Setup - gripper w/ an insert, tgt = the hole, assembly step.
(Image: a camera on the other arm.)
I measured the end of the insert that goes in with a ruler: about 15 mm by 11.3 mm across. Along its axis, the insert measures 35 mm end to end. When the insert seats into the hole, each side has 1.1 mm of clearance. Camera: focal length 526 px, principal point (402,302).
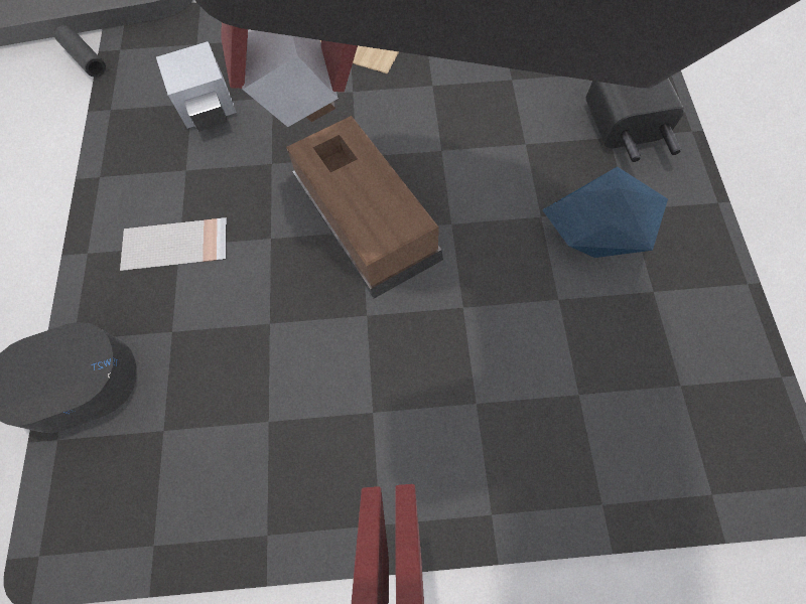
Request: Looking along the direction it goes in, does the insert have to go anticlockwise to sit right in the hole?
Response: Yes
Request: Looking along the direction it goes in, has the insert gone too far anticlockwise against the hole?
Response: No
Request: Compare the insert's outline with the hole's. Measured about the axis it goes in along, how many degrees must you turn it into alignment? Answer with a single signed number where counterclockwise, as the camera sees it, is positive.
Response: +19 degrees
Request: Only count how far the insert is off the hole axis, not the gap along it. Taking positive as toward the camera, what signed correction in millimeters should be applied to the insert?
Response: +1.9 mm
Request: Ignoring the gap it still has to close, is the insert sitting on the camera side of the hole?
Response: No
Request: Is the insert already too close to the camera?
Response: No
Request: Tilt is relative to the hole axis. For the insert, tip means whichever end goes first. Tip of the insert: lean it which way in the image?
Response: Left
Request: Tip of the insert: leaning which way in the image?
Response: Right
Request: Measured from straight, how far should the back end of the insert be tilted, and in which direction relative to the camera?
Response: 7°, away from the camera
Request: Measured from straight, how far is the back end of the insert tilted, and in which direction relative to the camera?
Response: 7°, toward the camera
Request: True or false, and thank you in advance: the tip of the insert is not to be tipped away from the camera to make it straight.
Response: True
